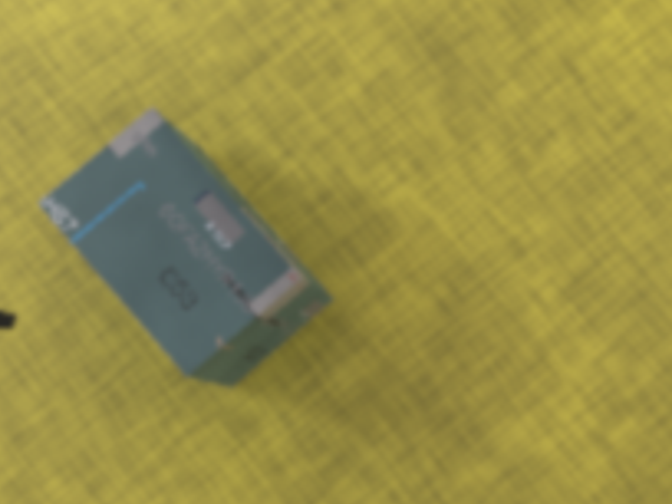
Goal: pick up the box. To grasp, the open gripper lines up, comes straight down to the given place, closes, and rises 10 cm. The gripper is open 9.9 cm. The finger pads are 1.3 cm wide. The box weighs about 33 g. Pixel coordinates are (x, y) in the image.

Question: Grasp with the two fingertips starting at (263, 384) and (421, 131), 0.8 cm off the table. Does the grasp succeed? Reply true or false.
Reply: false
